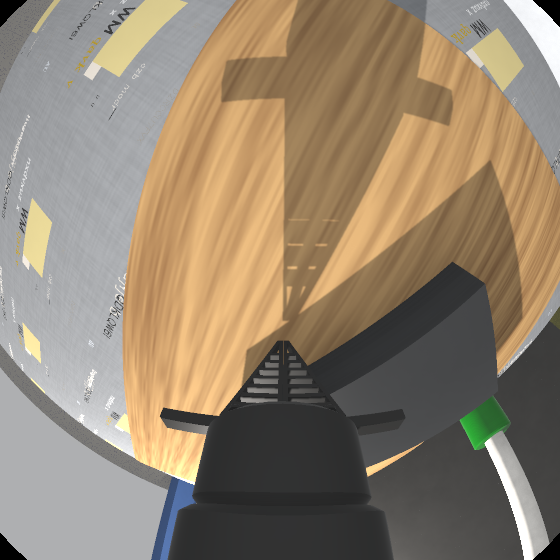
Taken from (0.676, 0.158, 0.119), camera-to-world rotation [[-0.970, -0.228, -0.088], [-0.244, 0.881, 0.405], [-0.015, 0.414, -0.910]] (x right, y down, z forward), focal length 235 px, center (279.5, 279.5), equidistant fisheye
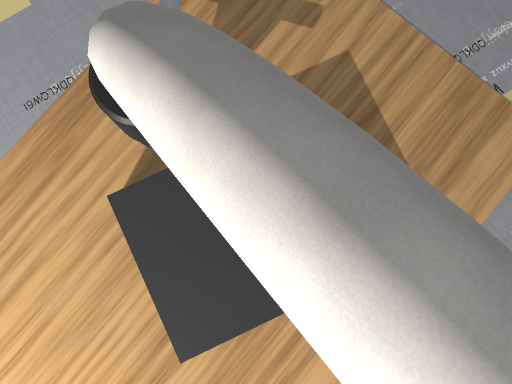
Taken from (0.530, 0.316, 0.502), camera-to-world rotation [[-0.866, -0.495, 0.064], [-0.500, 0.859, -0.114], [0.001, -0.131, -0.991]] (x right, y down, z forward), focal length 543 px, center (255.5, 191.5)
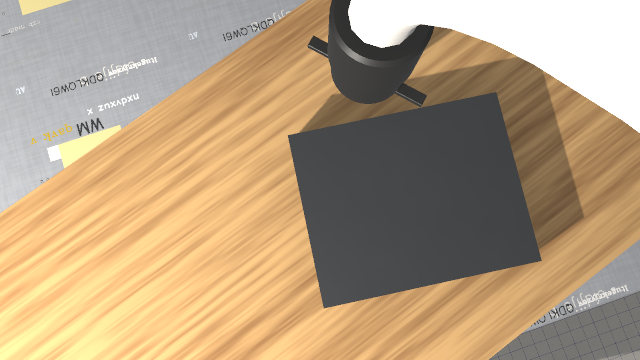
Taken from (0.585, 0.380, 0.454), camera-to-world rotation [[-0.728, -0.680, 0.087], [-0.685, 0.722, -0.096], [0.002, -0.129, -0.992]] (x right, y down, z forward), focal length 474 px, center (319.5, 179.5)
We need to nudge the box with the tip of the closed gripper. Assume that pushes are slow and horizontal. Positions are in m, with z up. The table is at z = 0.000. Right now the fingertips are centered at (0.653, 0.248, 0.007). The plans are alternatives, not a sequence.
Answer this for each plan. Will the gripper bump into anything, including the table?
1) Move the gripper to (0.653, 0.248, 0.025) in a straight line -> No.
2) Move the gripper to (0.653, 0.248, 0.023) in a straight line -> No.
